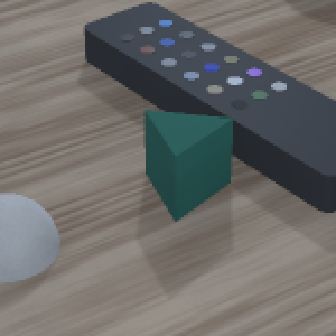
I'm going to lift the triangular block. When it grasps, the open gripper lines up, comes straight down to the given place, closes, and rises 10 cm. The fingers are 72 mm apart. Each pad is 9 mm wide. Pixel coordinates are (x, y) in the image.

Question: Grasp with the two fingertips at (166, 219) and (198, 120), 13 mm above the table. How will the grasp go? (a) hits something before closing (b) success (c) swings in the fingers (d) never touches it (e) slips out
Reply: b
